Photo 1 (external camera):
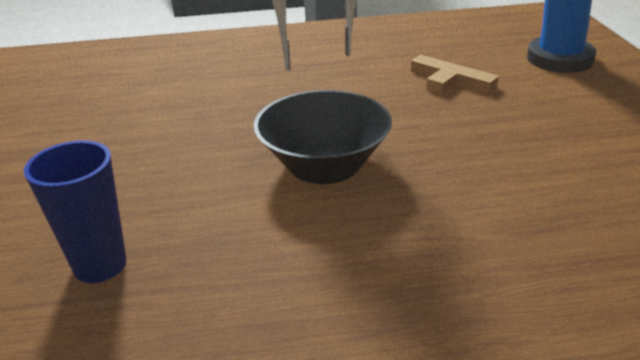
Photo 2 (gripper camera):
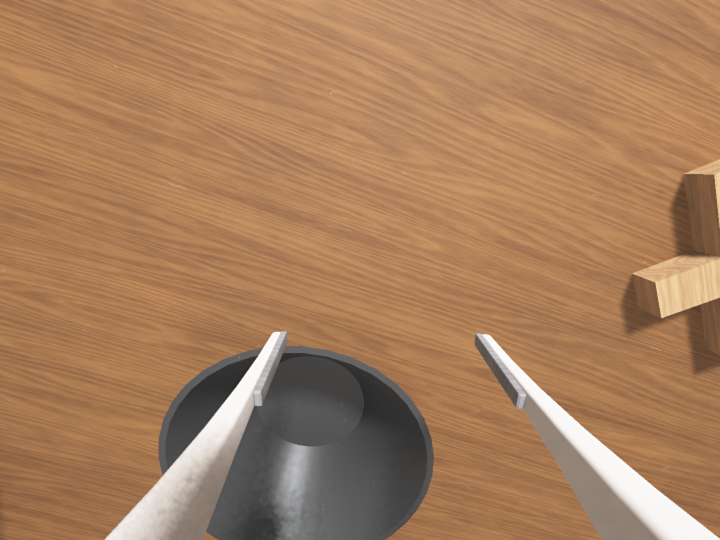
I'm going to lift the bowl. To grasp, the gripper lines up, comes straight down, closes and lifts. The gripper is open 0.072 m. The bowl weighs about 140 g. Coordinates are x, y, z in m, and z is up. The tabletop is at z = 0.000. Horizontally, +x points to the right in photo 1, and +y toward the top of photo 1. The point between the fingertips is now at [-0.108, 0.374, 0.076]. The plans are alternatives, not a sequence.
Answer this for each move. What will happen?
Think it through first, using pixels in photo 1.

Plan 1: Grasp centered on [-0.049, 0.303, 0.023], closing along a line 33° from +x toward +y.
Open fingertips: [346, 141] and [398, 121]
Their height above the table: 0.023 m
Way in: clear.
The fingers overlap it by 0.030 m from their tips.
Width at the pads: 0.022 m
Once gripped, the pads press on it about 15° from head-on.
Weight: about 140 g
Center of mass: [323, 145], 0.061 m horizontally from the middle of where it's gripped
That's more twist than the pads can resist.
Answer: It swings in the fingers, since they grip too far from its center of mass.

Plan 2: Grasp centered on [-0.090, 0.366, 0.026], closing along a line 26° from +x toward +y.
Open fingertips: [307, 111] and [361, 97]
Their height above the table: 0.026 m
Way in: clear.
Between the pads: nothing. They close 0.003 m to the side of it.
Answer: The fingers miss it, and close on air.
